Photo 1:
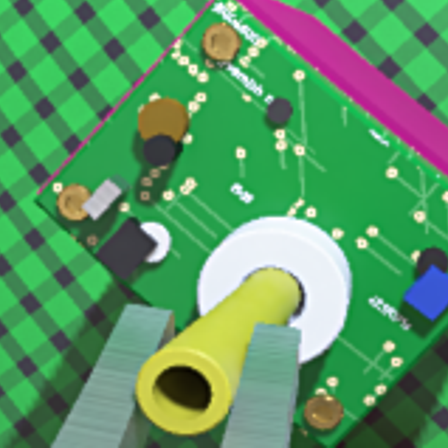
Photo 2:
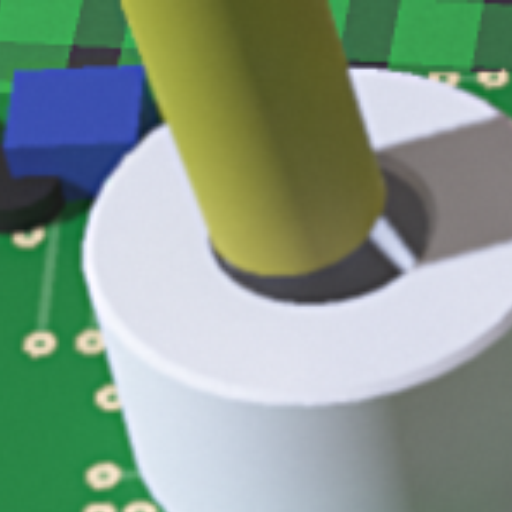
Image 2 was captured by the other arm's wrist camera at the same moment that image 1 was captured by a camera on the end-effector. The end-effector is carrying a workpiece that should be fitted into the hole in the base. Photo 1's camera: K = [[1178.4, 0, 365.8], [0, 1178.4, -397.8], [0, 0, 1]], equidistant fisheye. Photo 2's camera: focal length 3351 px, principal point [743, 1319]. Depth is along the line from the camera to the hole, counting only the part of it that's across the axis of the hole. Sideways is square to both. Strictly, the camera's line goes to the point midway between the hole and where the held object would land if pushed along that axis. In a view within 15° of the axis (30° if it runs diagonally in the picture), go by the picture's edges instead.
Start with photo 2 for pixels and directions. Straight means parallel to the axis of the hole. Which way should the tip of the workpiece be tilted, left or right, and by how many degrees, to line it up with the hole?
Left, 6 degrees
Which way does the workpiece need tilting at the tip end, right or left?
Left
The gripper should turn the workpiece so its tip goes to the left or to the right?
So the tip goes to the left.
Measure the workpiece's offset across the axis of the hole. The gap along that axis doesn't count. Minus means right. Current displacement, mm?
1.0 mm
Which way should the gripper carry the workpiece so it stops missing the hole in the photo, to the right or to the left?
It should carry it to the right.
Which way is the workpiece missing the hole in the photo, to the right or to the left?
It's missing it to the left.
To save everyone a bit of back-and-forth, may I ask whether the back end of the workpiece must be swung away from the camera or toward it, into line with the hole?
Away
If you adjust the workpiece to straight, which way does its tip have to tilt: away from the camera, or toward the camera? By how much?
Toward the camera, 3 degrees
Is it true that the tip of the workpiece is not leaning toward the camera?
Yes
